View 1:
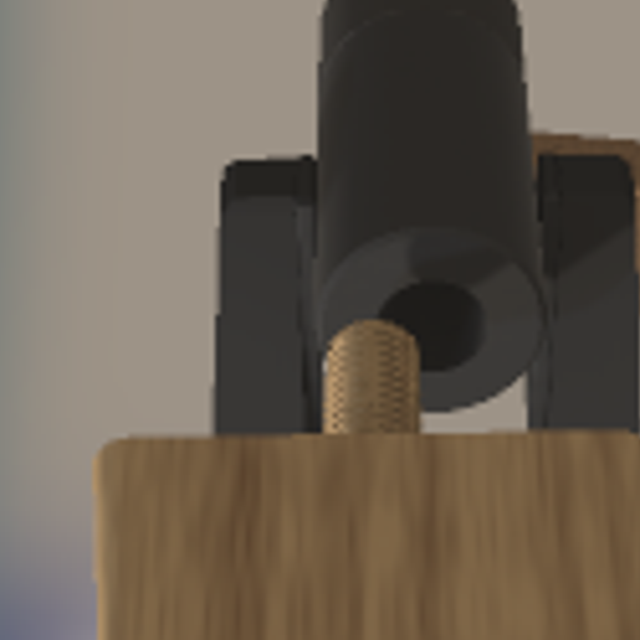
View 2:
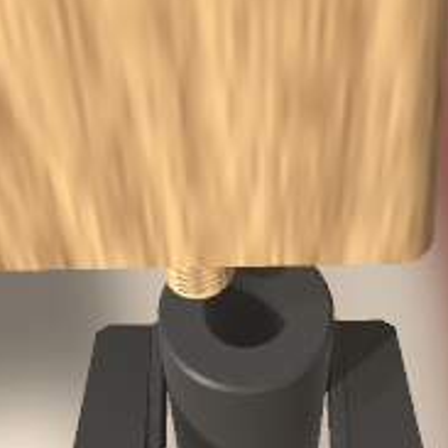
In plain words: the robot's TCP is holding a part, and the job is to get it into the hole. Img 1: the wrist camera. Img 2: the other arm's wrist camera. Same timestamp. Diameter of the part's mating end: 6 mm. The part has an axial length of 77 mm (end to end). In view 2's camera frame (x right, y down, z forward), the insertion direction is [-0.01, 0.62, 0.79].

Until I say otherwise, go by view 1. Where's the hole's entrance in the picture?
(431, 327)
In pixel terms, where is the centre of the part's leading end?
(372, 355)
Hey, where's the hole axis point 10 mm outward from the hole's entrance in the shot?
(435, 431)
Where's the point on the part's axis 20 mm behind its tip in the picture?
(375, 583)
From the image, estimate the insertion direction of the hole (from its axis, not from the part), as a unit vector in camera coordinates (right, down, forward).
[-0.01, -0.78, 0.62]
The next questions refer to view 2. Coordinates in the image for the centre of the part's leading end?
(198, 269)
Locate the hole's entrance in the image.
(245, 309)
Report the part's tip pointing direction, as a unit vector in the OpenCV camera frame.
[-0.01, 0.62, 0.79]
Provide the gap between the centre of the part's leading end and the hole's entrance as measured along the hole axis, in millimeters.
4 mm
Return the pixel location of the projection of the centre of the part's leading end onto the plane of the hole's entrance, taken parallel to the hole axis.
(201, 296)
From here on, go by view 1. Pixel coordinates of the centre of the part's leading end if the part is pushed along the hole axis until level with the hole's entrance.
(372, 311)
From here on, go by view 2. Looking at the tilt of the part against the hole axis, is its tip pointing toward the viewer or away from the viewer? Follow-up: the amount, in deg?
0°
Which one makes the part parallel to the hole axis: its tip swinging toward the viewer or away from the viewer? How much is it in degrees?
0°
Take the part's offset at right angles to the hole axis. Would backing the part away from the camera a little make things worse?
Yes
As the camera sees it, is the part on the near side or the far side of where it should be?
the far side
